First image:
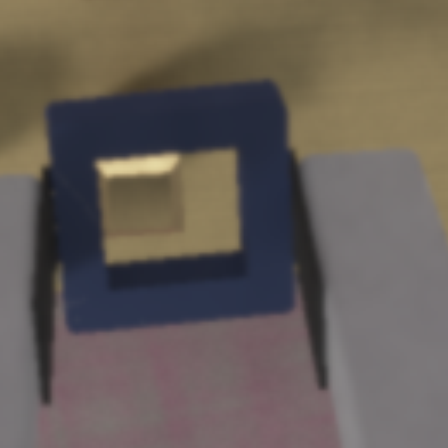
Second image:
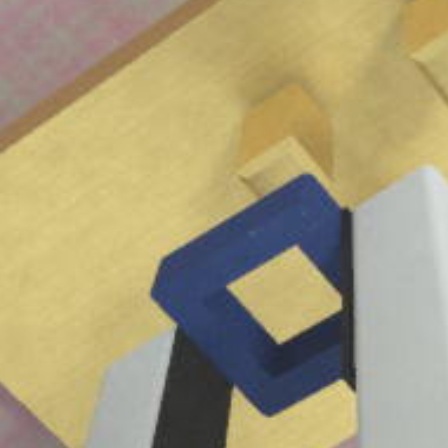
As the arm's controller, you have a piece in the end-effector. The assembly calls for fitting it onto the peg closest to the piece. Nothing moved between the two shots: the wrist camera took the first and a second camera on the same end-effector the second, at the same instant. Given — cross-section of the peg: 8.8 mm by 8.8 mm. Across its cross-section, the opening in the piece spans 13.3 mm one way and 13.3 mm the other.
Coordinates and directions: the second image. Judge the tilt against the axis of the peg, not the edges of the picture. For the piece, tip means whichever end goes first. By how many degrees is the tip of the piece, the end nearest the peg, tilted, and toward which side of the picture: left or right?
3.7° to the right
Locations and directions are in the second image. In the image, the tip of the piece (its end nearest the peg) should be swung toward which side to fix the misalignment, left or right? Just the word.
left
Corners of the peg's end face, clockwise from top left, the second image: (247, 179), (289, 151), (320, 188), (278, 215)
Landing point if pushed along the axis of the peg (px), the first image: (164, 148)
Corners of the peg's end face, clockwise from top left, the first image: (106, 175), (169, 171), (173, 227), (111, 231)
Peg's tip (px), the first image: (140, 201)
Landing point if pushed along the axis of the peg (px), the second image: (293, 227)
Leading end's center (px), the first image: (167, 194)
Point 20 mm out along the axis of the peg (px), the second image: (275, 283)
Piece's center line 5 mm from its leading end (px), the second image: (285, 309)
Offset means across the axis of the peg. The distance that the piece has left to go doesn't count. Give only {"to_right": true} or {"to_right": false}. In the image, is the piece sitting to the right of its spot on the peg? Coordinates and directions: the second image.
{"to_right": true}
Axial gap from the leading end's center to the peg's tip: 11 mm
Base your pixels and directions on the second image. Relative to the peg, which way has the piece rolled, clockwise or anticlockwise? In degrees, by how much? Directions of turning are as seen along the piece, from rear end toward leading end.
0.0°
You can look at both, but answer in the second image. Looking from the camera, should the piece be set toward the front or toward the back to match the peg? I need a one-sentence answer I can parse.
It should be set toward the front.
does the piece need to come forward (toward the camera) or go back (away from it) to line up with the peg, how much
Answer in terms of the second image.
forward, 6 mm
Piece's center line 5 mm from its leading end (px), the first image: (173, 217)
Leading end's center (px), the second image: (289, 280)
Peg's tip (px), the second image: (283, 183)
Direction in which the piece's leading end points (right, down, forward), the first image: [-0.02, -0.40, 0.92]
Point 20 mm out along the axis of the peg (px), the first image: (143, 294)
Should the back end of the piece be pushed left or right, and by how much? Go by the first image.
Left, 4.7°
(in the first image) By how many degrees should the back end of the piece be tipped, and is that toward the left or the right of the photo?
4.7°, toward the left.
